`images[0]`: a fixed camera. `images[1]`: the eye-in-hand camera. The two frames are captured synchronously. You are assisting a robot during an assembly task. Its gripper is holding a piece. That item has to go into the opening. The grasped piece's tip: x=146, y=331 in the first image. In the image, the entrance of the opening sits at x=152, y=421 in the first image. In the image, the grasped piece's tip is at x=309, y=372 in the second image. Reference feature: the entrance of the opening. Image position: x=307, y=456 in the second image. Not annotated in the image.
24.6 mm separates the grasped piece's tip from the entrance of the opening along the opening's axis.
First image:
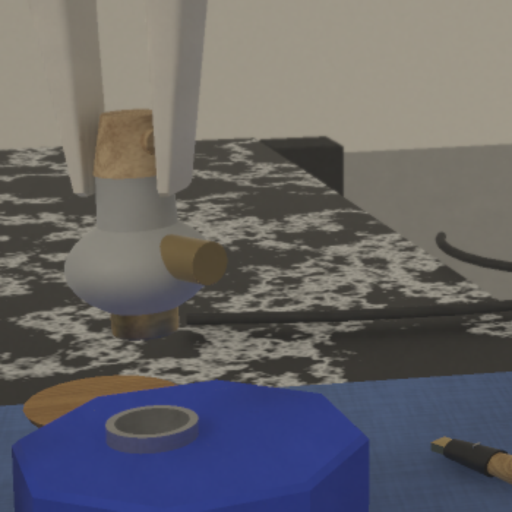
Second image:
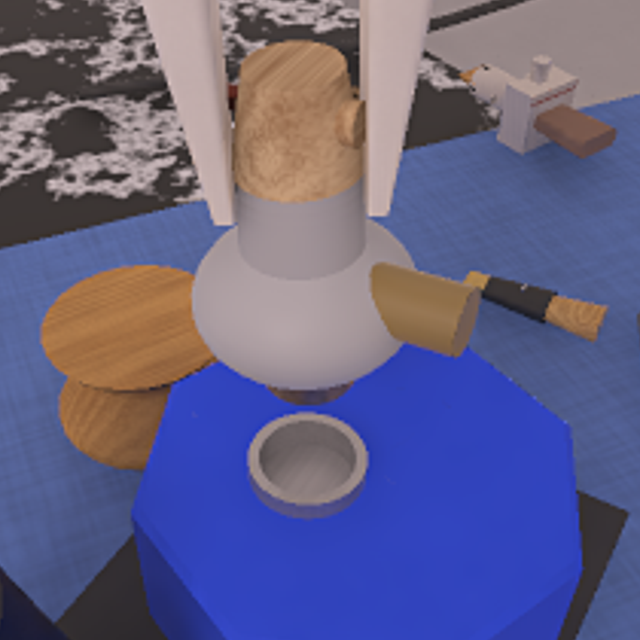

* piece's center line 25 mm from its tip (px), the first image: x=138, y=233
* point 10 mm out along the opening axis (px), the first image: x=151, y=383
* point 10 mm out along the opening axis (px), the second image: x=308, y=420
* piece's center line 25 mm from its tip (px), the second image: x=303, y=253
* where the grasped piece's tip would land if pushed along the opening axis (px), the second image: x=308, y=467
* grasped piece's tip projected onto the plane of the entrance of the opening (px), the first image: x=148, y=424
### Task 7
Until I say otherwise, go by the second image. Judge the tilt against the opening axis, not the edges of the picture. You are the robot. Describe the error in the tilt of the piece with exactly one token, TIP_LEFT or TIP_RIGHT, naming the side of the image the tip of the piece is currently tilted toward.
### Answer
TIP_RIGHT
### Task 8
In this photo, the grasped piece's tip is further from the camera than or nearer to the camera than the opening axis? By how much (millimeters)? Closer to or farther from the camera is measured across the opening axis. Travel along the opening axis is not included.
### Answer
2.4 mm nearer
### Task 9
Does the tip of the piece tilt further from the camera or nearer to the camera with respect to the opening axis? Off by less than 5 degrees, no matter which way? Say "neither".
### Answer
neither
